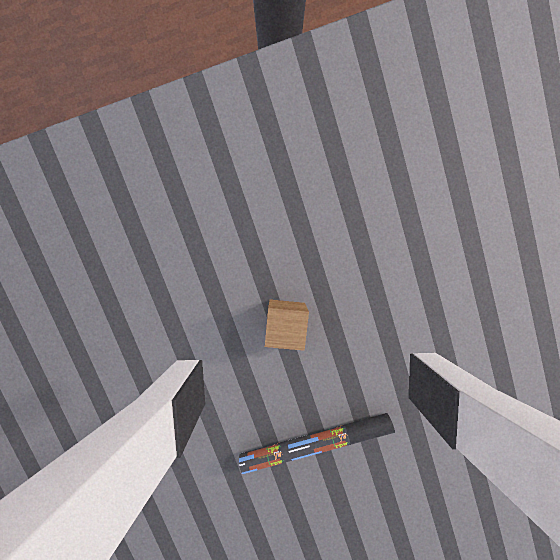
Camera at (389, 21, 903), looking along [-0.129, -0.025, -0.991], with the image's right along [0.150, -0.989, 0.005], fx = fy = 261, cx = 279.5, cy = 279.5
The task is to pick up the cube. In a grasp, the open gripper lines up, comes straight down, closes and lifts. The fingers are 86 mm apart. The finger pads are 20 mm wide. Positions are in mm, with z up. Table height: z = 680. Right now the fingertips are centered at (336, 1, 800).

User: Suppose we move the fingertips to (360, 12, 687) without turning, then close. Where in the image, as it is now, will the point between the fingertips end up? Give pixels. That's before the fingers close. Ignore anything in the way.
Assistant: (283, 281)

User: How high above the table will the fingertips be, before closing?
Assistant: 7 mm

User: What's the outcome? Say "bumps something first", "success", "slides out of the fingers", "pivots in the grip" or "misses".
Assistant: misses
